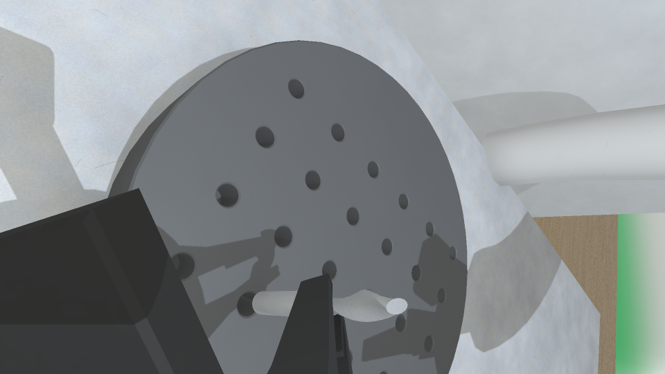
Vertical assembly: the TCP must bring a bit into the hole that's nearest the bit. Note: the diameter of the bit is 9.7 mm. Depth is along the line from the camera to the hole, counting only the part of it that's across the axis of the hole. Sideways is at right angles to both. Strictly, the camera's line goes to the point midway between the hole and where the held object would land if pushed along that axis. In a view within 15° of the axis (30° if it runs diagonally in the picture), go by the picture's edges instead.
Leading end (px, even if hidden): [261, 302]
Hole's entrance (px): [248, 304]
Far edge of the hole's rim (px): [258, 307]
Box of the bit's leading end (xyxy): [253, 293, 268, 312]
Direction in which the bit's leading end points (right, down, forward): [-0.65, 0.22, 0.72]
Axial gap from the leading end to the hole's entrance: 6.6 mm
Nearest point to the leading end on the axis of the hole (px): [256, 306]
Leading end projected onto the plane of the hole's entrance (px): [253, 300]
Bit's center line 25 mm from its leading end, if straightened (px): [294, 311]
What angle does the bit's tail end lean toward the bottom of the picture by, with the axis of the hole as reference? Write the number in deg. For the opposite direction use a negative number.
-6
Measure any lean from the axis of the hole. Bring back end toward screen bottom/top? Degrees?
Toward screen bottom, 6°
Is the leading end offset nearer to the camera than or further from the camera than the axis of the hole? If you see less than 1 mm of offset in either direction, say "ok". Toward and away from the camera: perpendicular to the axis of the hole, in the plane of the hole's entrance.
Further
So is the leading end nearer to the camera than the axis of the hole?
No
